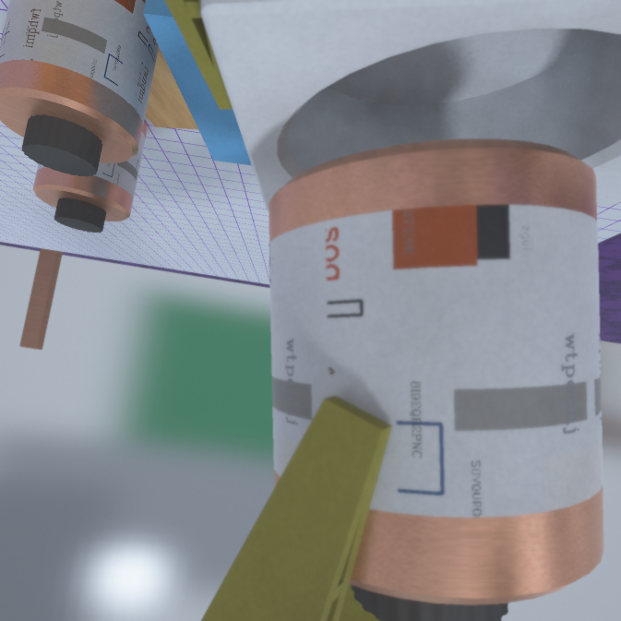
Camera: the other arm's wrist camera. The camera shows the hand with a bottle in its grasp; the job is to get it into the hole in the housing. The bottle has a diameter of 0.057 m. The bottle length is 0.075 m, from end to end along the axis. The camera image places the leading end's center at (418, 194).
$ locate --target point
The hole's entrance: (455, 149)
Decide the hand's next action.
Swing the bottle's rear end 3 deg toward the camera, pivoting on its leading end. Shift the bottle 7.1 mm right and 4.9 mm away from the camera. Then push it straight in.
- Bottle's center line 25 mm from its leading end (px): (421, 326)
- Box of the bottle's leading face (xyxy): [279, 138, 579, 225]
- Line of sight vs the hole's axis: 68 deg
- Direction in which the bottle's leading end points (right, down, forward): [-0.02, -1.00, 0.00]
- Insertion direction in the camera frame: [-0.01, -1.00, 0.05]
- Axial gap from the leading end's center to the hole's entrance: 9.8 mm
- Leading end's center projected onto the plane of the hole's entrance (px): (417, 143)
